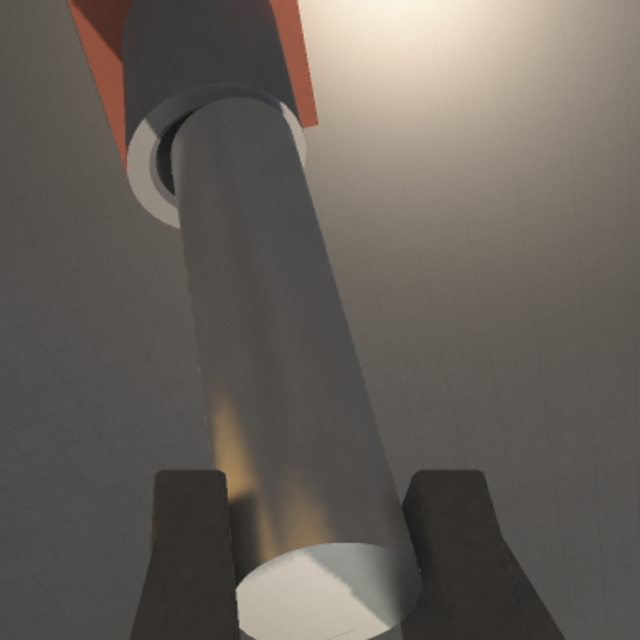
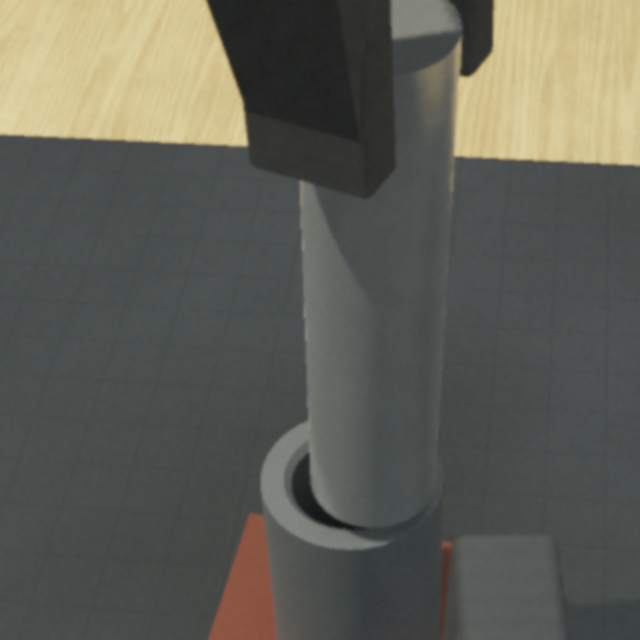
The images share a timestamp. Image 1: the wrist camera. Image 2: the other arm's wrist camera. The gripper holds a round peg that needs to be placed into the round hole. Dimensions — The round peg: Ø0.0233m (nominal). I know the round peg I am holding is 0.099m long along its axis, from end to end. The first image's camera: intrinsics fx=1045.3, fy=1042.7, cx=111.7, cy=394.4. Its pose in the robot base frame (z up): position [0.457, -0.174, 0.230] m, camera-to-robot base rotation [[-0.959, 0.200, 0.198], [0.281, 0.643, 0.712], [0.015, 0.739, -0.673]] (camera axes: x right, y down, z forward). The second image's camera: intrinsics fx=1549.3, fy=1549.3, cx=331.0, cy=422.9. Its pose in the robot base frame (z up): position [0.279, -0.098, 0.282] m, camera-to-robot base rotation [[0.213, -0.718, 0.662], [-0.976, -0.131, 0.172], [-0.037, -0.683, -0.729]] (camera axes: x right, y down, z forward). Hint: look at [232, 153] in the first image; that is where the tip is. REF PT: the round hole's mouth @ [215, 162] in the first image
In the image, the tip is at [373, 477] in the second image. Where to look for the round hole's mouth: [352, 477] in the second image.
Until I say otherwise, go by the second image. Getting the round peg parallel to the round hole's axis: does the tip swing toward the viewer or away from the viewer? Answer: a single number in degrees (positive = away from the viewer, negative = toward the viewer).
-2

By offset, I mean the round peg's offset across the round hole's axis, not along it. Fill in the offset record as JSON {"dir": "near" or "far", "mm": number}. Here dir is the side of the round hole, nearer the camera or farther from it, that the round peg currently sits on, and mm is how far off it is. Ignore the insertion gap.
{"dir": "near", "mm": 4.8}

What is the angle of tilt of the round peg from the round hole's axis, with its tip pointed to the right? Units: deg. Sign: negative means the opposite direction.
-1

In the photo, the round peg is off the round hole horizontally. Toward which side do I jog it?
The left side
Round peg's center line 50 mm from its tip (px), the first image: [269, 330]
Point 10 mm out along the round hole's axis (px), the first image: [220, 193]
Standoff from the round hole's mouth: 5.2 mm
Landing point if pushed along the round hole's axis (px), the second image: [373, 496]
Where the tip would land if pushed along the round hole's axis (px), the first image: [229, 137]

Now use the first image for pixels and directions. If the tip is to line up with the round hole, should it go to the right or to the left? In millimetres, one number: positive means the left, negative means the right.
3.4

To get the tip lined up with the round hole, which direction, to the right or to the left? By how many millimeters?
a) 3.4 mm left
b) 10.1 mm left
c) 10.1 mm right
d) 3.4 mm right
a

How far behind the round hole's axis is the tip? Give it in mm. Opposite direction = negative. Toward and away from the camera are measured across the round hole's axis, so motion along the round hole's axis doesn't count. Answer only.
-5.2
